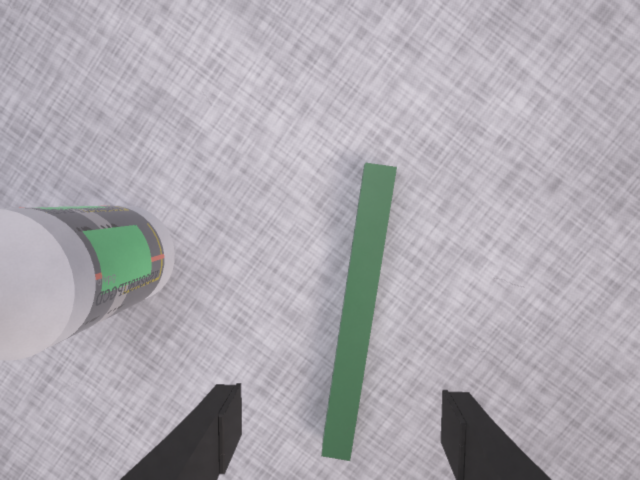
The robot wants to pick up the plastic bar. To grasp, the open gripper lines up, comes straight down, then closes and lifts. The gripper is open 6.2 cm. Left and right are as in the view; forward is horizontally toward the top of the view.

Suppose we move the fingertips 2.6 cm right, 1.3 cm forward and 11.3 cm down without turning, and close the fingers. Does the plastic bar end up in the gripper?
Yes.

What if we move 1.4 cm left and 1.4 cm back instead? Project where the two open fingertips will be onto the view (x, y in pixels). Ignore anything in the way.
[199, 449] and [394, 457]

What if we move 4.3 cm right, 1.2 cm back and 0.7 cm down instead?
[377, 435] and [570, 442]
